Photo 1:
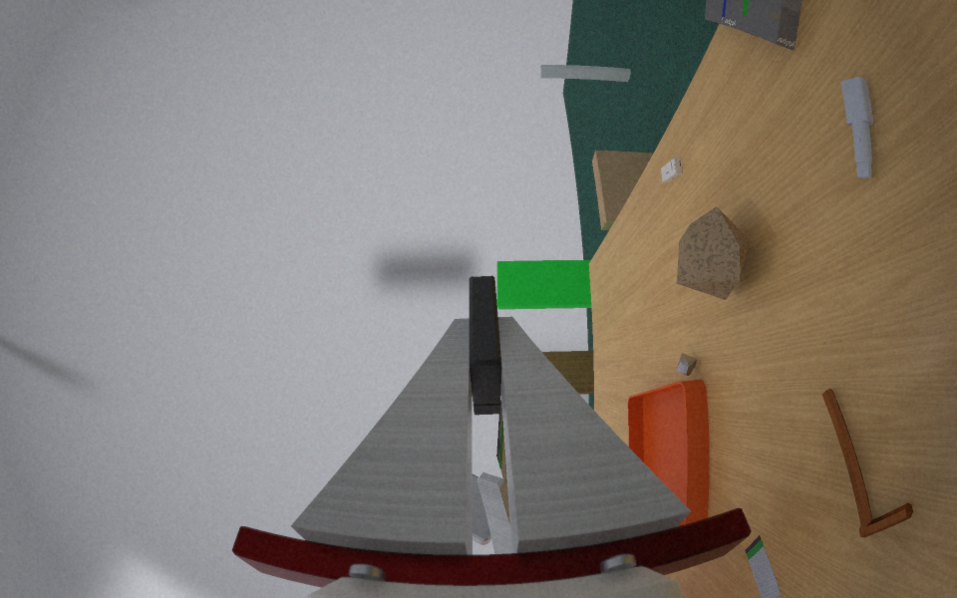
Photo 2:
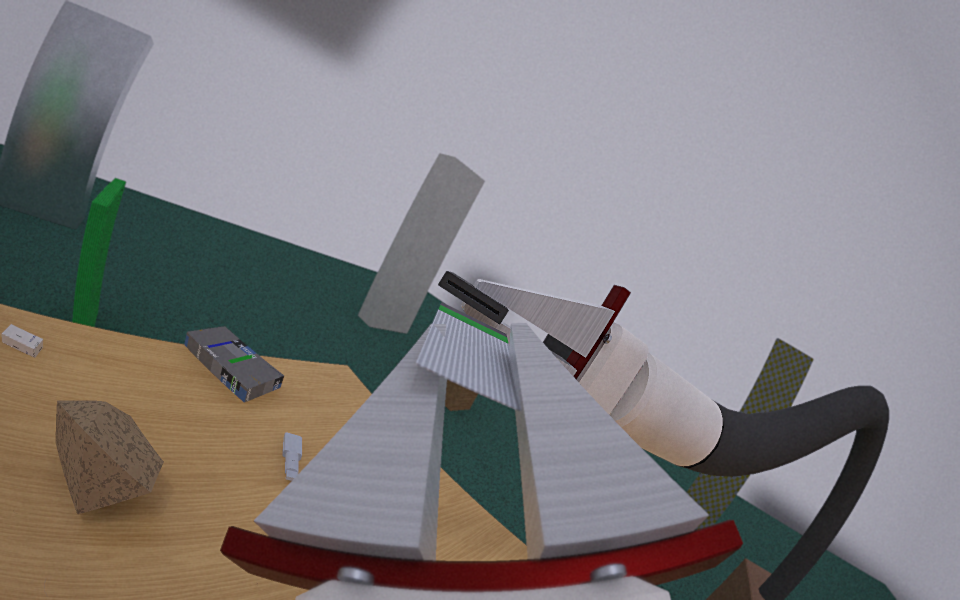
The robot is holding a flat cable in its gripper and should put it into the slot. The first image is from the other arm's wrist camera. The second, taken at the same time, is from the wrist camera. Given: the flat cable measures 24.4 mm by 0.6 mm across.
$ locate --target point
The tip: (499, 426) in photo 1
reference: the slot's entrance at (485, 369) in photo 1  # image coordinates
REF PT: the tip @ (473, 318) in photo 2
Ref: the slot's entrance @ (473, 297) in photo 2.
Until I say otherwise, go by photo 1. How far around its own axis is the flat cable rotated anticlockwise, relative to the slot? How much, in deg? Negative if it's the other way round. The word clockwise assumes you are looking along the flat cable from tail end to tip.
5
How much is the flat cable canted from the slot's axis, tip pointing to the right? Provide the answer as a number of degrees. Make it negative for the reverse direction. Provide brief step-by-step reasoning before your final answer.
Tip at (499, 426)
10 mm back along its center line: (502, 440)
If it were straight, that would be at (498, 438)
The difference has a component of 3.4 px to the right
At about 2.63 px/mm, that's 3.4 / 2.63 = 1.3 mm
Its tail end leans asin(1.3 / 10) = 7° that way, so its tip points to the left
So: -7
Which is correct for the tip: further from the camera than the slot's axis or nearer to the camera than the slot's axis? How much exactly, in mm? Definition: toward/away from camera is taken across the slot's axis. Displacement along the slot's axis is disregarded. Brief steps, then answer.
Tip at (499, 426), slot at (485, 369)
Gap along the axis ≈ 29.8 mm
Pushed straight in, it lands at (500, 381)
Its miss has a component of 12.3 px nearer to the camera
Scale that way ≈ 2.76 px/mm
Offset = 12.3 / 2.76 = 4.5 mm
So: 4.5 mm nearer
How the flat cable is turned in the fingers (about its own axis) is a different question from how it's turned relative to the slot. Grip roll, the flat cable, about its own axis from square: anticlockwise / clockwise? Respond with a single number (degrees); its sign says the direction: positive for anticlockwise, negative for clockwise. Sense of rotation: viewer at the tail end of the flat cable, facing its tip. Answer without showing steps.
-28
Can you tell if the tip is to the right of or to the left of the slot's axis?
right
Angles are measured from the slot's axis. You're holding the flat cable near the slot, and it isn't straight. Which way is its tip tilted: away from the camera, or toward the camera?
away
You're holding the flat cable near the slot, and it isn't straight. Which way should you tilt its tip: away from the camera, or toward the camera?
toward
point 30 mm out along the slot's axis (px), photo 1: (487, 416)
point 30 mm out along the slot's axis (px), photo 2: (468, 301)
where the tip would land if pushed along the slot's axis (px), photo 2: (477, 311)
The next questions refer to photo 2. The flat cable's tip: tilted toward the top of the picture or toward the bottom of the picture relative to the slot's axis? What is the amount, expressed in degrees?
10 deg up
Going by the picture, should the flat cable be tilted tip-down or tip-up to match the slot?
tip-down
